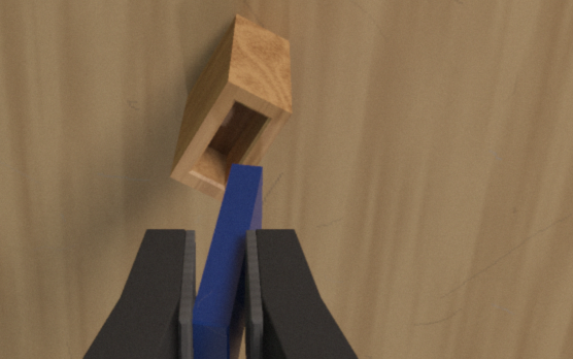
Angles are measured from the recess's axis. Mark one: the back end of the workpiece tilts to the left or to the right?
left
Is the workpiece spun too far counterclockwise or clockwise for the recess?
Counterclockwise
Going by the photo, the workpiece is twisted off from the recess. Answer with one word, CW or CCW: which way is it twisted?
CCW
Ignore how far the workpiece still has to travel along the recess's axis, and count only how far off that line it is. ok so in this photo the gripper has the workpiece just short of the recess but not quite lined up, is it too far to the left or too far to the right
too far to the right
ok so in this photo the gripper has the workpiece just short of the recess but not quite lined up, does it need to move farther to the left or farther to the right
farther to the left
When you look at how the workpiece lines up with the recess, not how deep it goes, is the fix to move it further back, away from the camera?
No
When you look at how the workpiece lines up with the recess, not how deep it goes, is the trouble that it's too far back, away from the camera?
Yes
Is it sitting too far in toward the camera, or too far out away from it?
Too far out away from it
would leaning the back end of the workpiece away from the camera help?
no
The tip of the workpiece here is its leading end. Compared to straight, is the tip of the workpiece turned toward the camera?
Yes
